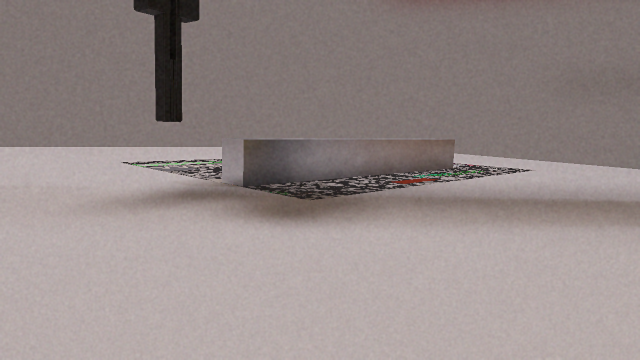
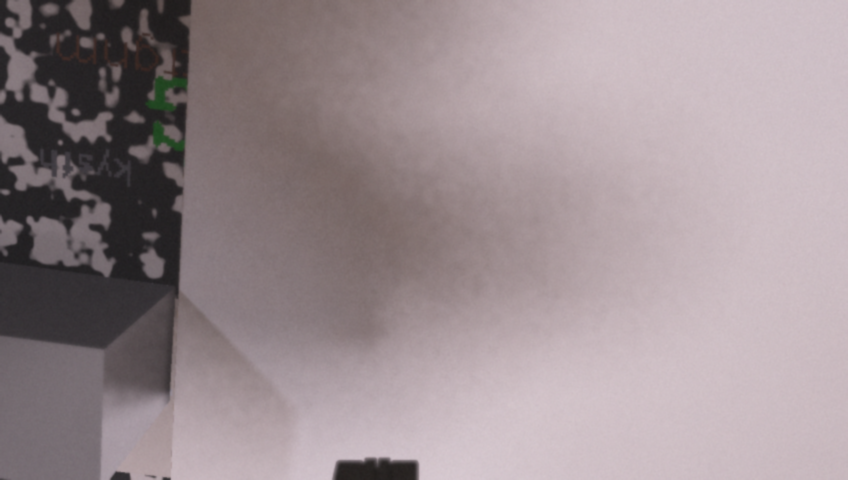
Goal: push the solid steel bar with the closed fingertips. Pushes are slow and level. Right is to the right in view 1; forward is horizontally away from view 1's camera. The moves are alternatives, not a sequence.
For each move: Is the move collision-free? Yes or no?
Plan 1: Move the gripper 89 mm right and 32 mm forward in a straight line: Yes
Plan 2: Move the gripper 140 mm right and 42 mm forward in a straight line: Yes
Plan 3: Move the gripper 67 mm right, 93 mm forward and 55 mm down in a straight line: No
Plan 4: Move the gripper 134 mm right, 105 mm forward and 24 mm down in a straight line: No
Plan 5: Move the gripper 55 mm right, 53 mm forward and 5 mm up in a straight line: Yes
